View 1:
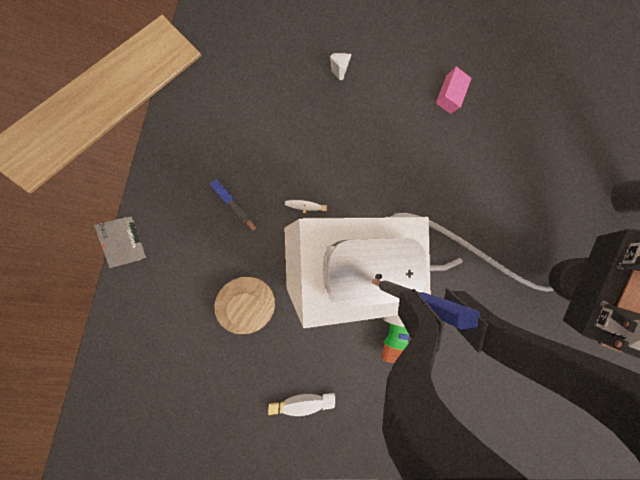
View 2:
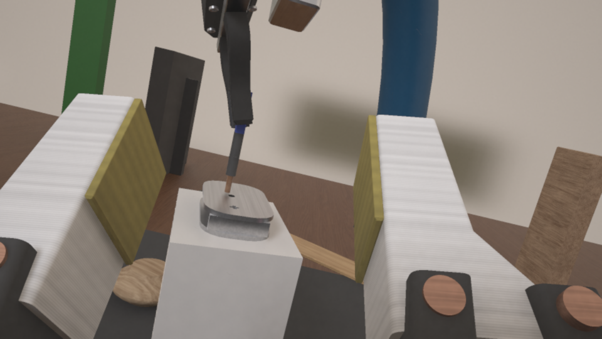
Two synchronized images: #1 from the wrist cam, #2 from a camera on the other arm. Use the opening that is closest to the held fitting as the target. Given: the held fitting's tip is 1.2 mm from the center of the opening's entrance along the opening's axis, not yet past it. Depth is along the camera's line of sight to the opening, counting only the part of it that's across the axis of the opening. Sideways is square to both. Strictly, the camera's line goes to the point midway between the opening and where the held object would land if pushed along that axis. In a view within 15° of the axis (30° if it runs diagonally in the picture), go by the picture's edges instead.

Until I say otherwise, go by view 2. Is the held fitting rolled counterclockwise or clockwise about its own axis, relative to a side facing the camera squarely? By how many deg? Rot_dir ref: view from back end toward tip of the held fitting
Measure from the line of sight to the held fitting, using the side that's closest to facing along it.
Hard to tell from this view: probably between 14° clockwise and 46° counterclockwise. I'd look again from closer, or from another side.
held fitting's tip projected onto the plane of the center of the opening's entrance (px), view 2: [226, 193]
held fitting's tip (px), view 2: [227, 191]
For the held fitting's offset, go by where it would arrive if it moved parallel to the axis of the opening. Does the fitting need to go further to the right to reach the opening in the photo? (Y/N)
Y
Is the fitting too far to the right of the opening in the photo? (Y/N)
N
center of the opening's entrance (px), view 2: [231, 195]
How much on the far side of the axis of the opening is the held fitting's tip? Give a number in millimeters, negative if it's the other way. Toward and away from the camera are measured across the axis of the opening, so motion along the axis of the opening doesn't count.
2.8
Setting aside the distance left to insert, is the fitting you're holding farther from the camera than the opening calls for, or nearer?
Farther
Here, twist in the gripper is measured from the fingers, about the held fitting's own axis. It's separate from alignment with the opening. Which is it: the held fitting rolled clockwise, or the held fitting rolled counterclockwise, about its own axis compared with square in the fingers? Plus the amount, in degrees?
Unclear from this view: probably between 13° clockwise and 21° counterclockwise. A closer look or another angle would help.
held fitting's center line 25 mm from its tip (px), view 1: [400, 292]
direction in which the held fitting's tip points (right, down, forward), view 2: [-0.22, 0.96, 0.17]
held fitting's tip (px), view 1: [375, 281]
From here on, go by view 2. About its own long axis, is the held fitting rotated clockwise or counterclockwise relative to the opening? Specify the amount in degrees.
Unclear from this view: probably between 7° clockwise and 27° counterclockwise. I'd look again from closer, or from another side.
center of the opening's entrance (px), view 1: [378, 276]
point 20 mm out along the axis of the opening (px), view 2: [238, 164]
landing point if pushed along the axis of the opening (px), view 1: [374, 281]
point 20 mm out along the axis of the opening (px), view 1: [398, 283]
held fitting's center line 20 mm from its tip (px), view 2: [233, 160]
